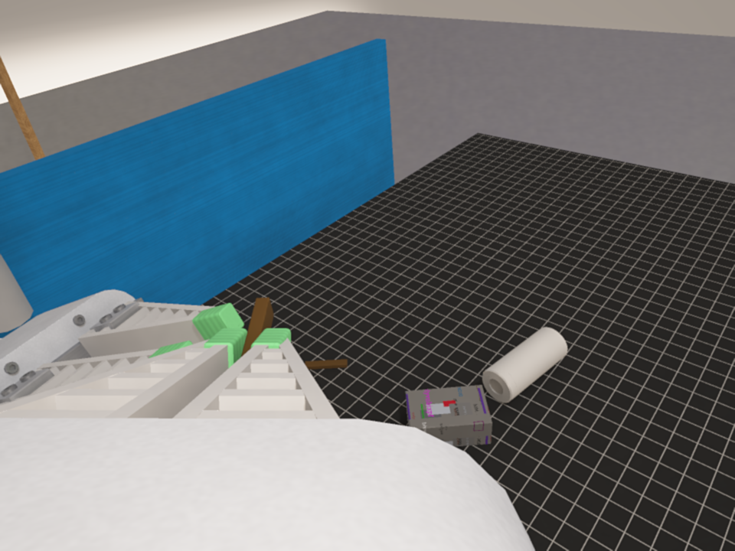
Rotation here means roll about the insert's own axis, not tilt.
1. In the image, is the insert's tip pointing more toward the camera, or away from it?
away
